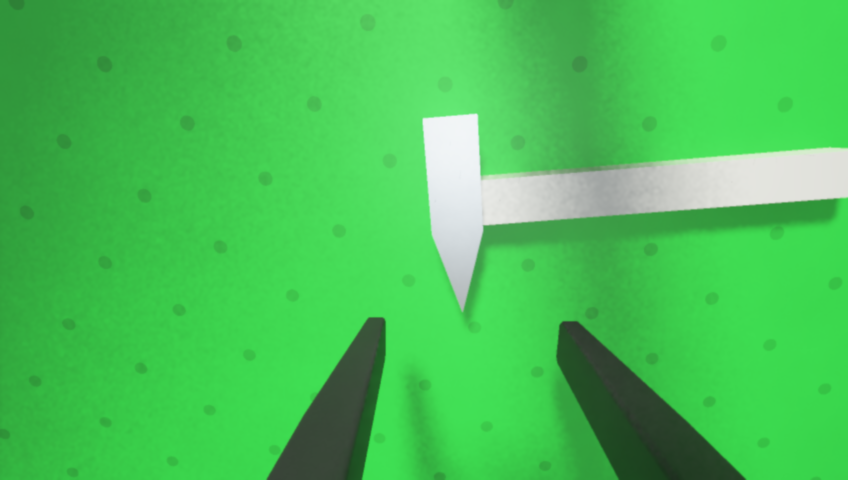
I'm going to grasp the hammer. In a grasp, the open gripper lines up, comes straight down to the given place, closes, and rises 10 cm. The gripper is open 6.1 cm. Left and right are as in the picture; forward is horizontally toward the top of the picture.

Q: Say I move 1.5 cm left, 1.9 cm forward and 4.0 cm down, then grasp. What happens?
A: It's held firmly, and lifts cleanly.
